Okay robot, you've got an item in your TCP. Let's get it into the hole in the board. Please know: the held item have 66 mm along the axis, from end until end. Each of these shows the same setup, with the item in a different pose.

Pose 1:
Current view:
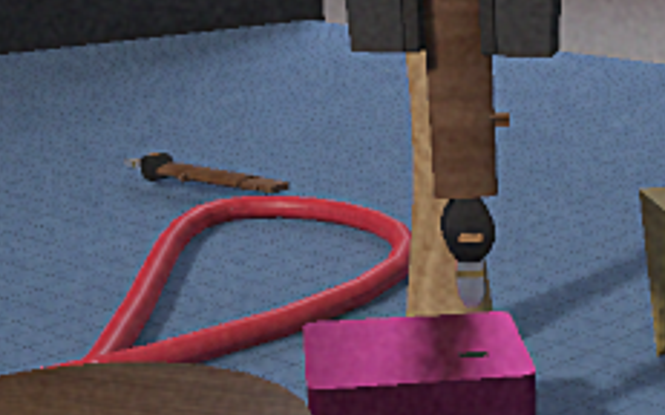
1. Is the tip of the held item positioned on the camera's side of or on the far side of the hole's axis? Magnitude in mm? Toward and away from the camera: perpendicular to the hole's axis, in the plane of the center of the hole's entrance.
Far side, 0.1 mm
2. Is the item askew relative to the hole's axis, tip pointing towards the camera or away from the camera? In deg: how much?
0 deg

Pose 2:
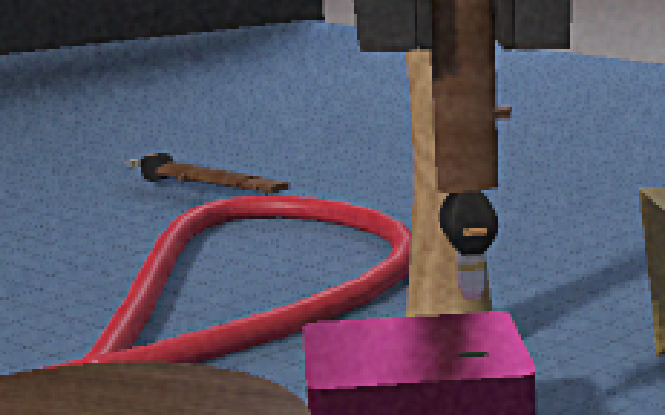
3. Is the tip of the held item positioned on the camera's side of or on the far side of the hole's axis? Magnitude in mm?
Far side, 1.6 mm
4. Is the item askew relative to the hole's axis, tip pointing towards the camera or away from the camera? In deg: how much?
Away, 2 deg

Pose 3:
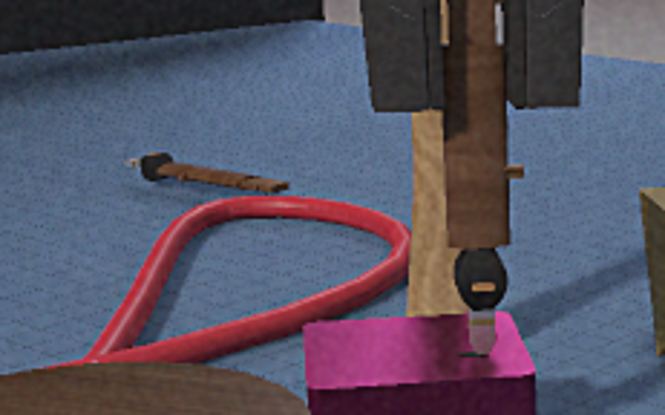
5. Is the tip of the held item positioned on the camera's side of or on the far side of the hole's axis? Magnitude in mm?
Far side, 0.2 mm
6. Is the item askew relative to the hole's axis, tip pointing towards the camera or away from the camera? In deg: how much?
0 deg

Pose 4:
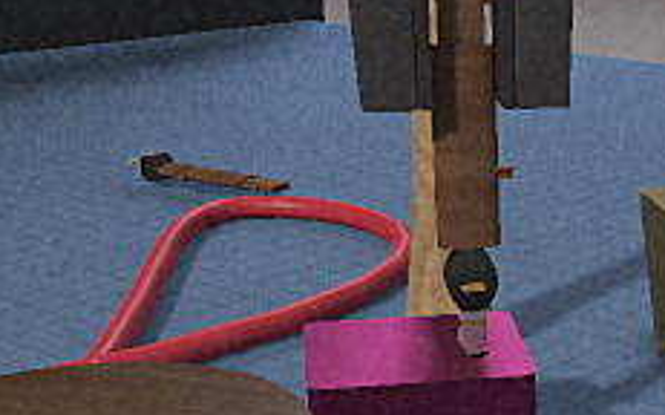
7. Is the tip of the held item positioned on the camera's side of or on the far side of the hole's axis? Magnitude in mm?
0.0 mm
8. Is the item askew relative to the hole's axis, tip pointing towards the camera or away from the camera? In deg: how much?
0 deg

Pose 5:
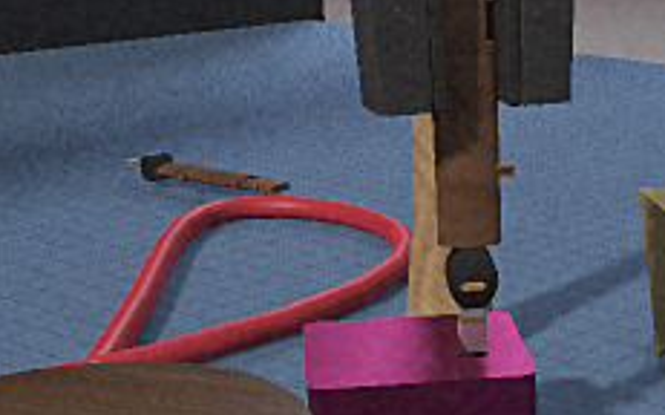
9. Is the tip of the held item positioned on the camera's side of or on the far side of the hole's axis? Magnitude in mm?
0.0 mm
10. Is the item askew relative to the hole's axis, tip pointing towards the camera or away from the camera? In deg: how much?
Away, 2 deg

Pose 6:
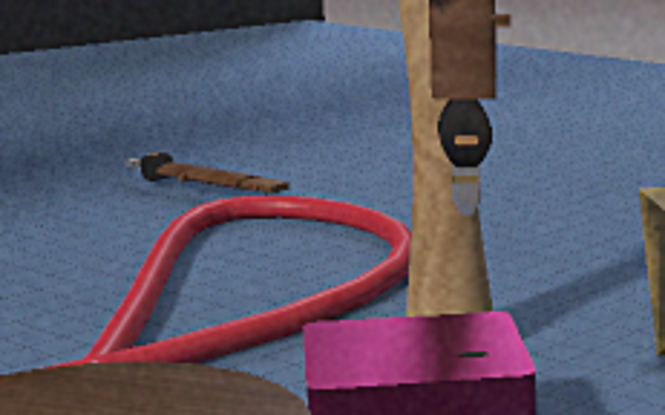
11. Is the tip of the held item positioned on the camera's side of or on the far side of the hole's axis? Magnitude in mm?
Far side, 1.9 mm
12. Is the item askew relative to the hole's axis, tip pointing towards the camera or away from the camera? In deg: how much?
0 deg
